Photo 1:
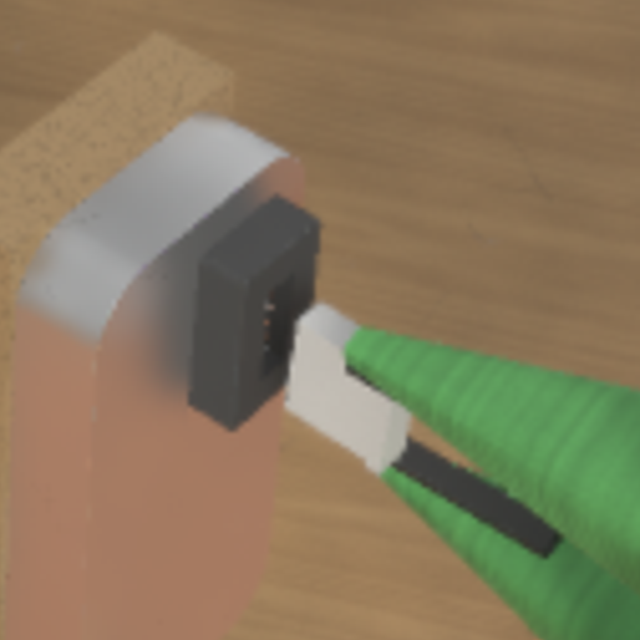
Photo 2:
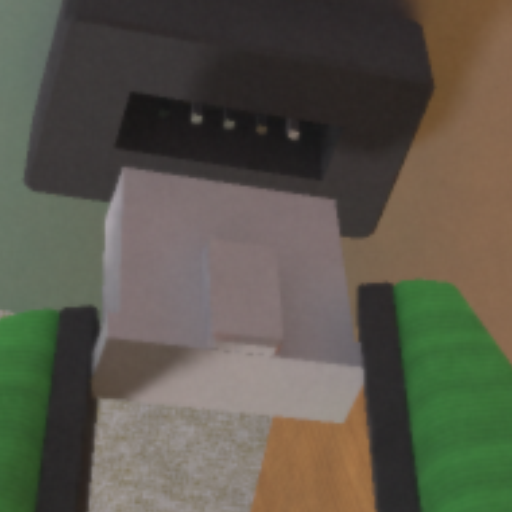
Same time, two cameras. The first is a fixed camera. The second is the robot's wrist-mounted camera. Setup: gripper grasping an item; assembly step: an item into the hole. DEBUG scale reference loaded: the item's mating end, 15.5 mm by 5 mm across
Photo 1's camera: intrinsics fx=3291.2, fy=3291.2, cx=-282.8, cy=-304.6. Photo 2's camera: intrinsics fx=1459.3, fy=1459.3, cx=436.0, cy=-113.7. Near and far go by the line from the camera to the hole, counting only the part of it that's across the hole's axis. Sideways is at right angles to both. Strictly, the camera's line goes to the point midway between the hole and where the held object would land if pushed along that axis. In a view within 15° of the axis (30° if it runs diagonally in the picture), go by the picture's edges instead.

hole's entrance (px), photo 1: [277, 327]
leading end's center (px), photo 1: [301, 353]
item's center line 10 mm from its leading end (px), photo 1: [364, 394]
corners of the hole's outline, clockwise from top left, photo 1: [268, 293], [294, 271], [285, 359], [260, 382]
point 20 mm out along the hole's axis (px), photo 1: [405, 404]
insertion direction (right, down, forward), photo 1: [-0.71, -0.38, 0.59]
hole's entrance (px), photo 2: [229, 137]
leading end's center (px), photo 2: [221, 205]
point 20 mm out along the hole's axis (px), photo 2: [233, 351]
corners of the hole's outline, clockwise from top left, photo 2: [130, 91], [343, 127], [322, 181], [113, 148]
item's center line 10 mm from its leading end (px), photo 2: [227, 314]
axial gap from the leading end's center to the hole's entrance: 5.2 mm
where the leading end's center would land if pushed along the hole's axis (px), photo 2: [221, 156]
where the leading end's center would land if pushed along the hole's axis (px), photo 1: [268, 334]
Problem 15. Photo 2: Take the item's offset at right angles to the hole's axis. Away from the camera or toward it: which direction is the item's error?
Away from the camera.
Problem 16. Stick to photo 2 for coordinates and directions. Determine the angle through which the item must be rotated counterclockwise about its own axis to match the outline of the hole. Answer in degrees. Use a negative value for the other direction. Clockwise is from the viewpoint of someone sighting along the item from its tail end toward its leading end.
2
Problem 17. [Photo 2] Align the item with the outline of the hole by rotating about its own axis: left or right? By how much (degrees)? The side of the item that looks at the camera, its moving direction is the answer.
2° left
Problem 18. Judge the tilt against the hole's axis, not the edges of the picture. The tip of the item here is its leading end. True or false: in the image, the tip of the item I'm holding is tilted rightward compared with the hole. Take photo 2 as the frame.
False
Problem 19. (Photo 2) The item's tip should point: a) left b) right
b
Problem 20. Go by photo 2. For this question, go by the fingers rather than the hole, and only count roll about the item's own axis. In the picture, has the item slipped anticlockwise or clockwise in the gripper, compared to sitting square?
clockwise
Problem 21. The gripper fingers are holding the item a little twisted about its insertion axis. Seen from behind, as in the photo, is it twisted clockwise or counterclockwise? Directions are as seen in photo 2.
Clockwise
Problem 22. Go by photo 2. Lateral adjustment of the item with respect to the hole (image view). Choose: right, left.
Right
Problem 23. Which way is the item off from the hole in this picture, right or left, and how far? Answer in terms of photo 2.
Left, 0.7 mm
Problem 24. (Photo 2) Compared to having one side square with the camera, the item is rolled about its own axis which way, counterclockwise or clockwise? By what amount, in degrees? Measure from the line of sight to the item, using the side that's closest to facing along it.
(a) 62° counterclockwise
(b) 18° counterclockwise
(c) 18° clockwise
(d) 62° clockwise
c
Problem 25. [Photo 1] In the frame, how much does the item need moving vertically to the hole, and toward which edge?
1.4 mm, toward the top edge
